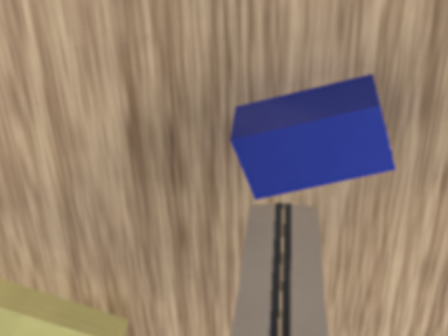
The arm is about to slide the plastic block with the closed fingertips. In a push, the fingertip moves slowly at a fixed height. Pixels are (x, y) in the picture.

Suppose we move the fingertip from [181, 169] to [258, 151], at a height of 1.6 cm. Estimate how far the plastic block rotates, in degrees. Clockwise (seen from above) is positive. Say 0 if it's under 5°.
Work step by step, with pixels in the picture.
In the picture, it goes mostly right.
The center of mass is at [313, 137].
The push's line passes through the center of mass.
Pushing right, through the center of mass, slides it with almost no turn.
Answer: 0
